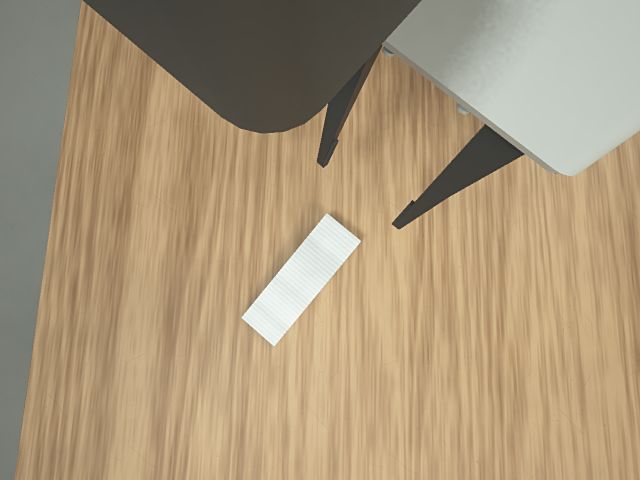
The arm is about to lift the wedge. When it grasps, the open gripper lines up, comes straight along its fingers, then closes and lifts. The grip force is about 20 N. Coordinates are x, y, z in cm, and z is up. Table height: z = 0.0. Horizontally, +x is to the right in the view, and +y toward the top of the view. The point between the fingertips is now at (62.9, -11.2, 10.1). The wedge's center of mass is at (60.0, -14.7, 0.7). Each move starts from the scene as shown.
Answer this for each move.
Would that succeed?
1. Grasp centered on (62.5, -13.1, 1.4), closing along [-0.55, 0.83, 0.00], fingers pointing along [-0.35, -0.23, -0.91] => No.
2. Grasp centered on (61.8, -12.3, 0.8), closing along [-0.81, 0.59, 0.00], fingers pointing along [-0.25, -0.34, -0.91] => Yes.
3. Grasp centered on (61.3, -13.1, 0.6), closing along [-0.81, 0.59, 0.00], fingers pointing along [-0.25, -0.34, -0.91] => Yes.
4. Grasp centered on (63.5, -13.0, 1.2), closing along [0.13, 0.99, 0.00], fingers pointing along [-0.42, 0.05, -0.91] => No.
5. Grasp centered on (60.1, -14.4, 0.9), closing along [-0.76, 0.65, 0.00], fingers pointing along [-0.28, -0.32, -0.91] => Yes.
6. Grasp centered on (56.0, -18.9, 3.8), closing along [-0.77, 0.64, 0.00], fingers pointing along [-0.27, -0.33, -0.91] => No.
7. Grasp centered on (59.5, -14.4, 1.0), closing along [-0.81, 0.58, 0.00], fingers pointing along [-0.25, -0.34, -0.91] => Yes.
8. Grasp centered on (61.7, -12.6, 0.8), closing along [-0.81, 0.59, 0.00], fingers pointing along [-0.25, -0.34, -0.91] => Yes.
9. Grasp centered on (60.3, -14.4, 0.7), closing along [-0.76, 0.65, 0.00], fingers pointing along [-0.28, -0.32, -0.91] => Yes.
